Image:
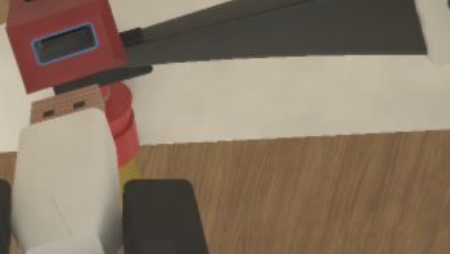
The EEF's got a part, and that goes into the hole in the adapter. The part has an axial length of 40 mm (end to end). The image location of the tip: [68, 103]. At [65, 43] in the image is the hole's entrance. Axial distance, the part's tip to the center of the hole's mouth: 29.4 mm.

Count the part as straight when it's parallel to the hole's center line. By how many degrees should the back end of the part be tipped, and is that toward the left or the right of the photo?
3°, toward the right.

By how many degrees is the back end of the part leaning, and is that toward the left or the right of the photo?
3°, toward the left.

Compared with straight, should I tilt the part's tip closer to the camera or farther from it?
Farther from the camera.

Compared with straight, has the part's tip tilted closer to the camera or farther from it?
Closer to the camera.

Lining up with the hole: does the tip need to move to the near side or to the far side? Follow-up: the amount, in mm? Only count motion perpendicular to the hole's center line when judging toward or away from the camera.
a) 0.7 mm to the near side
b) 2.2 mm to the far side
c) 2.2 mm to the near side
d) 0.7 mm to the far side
c

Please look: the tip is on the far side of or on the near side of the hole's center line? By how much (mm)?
2.2 mm to the far side

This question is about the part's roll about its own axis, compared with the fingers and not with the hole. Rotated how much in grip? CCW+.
+18°

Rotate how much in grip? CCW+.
-18°
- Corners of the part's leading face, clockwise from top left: [31, 101], [97, 82], [105, 105], [39, 123]
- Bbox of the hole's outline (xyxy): [32, 23, 97, 64]
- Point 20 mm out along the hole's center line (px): [68, 73]
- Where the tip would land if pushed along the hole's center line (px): [63, 54]
